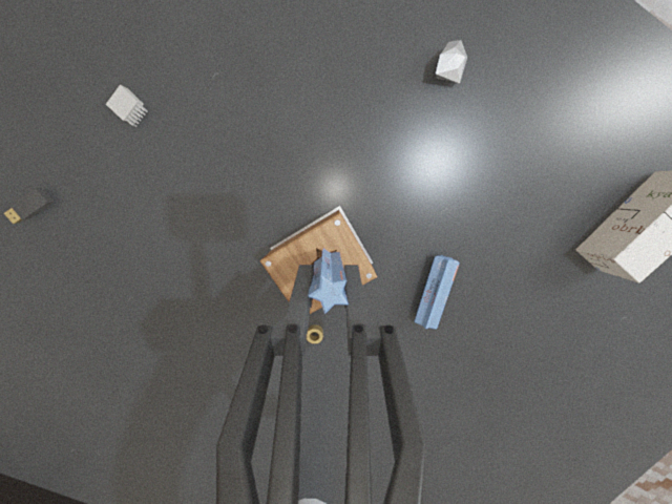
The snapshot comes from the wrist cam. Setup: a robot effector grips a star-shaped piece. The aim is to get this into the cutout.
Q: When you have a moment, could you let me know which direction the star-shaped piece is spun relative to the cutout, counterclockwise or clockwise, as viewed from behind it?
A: Clockwise
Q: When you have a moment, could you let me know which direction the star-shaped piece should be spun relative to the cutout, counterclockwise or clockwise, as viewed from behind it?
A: Counterclockwise
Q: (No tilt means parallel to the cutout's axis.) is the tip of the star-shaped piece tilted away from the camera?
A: yes
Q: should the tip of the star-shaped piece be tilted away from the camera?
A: no
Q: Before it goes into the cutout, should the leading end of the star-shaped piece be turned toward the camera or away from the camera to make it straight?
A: toward
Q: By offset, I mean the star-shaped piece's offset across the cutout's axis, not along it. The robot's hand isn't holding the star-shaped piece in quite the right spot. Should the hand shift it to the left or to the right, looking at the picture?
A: It should shift it to the left.
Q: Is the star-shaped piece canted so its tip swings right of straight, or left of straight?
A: Left
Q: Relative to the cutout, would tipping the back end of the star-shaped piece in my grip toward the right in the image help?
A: No
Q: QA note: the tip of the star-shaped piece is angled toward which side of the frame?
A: Left
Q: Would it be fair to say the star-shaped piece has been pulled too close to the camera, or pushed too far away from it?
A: pulled
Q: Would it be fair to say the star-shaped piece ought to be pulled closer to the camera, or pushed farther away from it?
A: pushed
